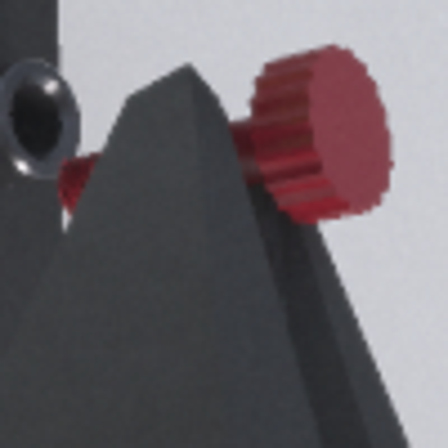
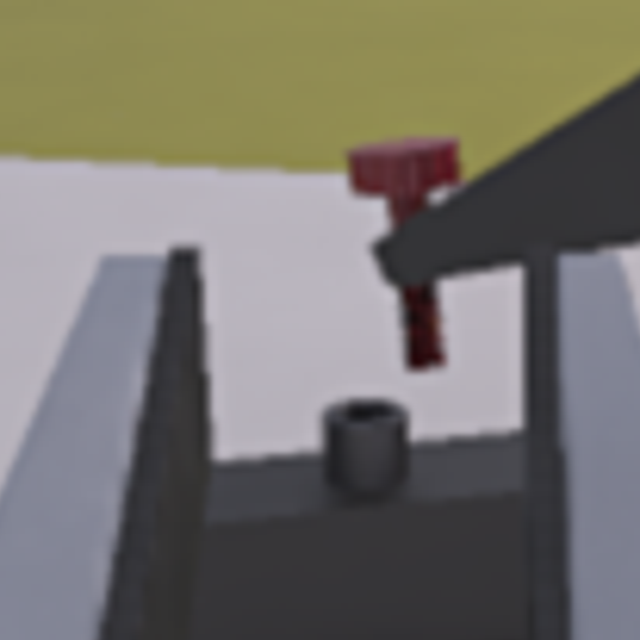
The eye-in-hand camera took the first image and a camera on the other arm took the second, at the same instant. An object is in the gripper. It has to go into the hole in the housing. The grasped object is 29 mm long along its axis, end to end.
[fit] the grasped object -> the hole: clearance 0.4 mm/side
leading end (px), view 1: [75, 189]
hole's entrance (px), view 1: [42, 118]
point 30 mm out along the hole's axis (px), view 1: [294, 58]
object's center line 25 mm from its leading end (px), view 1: [312, 136]
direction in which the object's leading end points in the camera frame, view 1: [-0.83, 0.18, 0.53]
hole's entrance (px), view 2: [364, 411]
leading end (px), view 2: [425, 367]
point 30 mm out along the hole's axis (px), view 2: [356, 184]
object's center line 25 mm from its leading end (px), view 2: [405, 174]
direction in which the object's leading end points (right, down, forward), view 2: [0.10, 0.98, 0.16]
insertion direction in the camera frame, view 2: [0.02, 0.96, 0.27]
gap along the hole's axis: 6 mm
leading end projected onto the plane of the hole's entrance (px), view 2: [426, 409]
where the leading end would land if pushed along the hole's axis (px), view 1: [31, 198]

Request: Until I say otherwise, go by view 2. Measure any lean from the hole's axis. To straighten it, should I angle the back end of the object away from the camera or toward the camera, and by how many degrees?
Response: Toward the camera, 7 degrees

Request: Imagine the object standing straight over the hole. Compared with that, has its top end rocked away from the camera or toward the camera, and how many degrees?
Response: Away from the camera, 7 degrees.

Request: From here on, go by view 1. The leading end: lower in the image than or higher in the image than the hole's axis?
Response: lower

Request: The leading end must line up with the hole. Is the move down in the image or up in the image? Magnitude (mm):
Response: up, 7 mm
